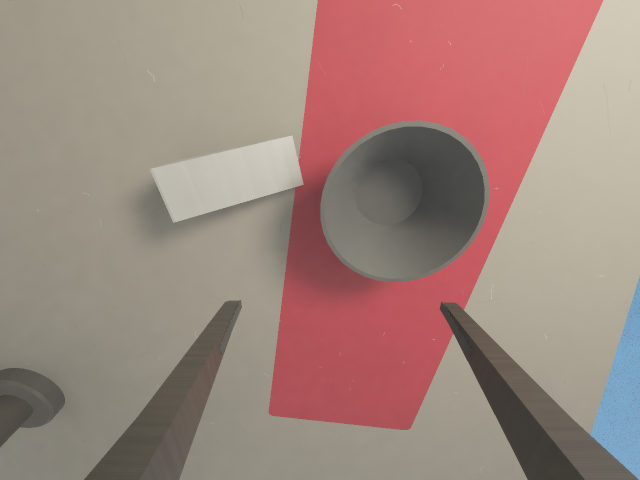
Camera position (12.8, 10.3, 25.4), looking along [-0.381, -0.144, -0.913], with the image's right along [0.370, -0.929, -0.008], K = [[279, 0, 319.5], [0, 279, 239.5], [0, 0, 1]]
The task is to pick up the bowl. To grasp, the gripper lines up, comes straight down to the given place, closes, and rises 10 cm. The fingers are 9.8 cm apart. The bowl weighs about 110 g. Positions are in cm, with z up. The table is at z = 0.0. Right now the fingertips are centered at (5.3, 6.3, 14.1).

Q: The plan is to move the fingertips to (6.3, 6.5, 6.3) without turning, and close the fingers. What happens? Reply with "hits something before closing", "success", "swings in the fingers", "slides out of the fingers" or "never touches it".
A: never touches it

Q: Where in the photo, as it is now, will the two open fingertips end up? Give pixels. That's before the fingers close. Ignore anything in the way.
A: (269, 226) and (403, 227)

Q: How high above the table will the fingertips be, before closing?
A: 6.3 cm

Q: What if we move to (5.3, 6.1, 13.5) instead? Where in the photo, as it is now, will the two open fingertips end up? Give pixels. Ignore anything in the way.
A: (248, 297) and (439, 299)

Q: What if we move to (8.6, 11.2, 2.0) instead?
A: (233, 163) and (353, 163)

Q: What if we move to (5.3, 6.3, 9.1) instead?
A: (261, 256) and (410, 258)
